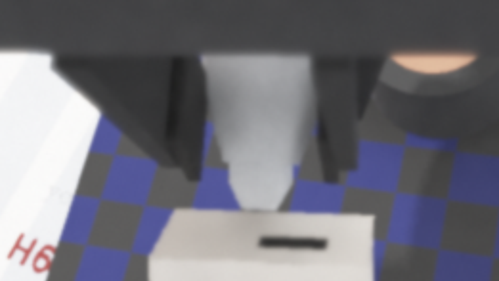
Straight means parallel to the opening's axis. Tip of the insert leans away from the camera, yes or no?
No

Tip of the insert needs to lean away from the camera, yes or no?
Yes

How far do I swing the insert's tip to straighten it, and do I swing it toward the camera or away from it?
21°, away from the camera

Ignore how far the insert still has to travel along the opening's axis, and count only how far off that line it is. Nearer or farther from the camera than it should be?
farther

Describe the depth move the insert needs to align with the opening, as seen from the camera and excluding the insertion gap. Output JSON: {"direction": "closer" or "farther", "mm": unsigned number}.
{"direction": "closer", "mm": 9}

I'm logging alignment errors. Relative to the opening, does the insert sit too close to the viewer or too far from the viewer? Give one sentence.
It sits too far from the viewer.

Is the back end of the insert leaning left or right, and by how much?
Right, 3°

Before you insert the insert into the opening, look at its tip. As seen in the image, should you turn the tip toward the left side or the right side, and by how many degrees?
The right side, 3 degrees

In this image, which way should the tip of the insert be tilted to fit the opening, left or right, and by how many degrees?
Right, 3 degrees

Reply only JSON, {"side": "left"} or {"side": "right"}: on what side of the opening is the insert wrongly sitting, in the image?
{"side": "left"}
